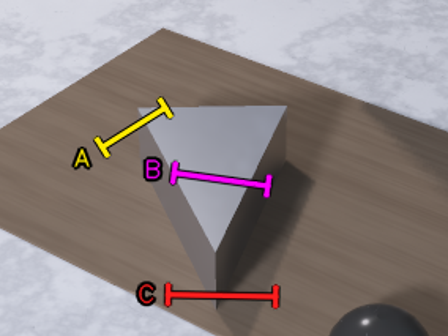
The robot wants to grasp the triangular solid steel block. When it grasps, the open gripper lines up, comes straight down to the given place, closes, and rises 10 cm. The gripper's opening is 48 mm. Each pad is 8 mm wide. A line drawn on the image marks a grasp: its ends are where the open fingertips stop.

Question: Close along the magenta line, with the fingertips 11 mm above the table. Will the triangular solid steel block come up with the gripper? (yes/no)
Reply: no
